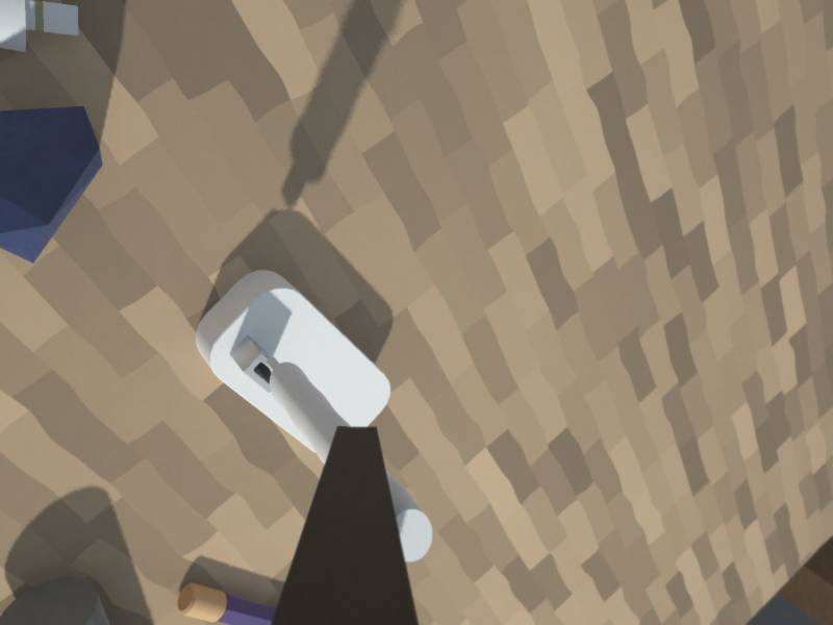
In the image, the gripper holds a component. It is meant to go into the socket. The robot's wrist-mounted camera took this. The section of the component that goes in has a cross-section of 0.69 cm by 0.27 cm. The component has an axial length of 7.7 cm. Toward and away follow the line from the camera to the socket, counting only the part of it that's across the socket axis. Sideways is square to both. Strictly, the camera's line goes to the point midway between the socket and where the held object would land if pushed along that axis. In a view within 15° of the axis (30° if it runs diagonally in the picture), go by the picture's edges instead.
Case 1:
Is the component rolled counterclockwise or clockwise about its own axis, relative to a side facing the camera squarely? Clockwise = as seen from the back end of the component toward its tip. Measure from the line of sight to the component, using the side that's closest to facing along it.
clockwise
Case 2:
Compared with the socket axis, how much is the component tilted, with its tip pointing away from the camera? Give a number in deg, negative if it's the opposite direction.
-3.6
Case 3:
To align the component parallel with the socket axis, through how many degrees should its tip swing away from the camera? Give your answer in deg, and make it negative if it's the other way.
3.6
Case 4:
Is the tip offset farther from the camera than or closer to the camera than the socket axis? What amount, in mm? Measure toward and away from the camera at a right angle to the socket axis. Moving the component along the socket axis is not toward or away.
3 mm closer
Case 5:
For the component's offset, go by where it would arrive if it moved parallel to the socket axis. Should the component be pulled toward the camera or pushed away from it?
pushed
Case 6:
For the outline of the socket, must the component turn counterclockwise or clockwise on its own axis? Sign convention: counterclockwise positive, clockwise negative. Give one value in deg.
18.6
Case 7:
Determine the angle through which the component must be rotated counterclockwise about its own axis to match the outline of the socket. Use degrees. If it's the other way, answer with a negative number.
18.6
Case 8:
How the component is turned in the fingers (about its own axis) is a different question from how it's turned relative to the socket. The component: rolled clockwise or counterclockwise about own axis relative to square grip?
counterclockwise
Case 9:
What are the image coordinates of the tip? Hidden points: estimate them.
[274, 367]
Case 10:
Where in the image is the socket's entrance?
[265, 373]
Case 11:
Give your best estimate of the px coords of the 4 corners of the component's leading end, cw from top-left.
[265, 360], [273, 355], [282, 373], [274, 378]
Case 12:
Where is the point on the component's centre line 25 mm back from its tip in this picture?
[309, 411]
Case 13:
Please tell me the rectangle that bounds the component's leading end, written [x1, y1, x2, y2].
[265, 355, 282, 378]
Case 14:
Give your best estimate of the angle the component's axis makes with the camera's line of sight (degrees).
36.2
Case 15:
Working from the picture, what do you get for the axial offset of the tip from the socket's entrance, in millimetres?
5
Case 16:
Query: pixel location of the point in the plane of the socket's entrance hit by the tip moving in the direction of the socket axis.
[268, 360]
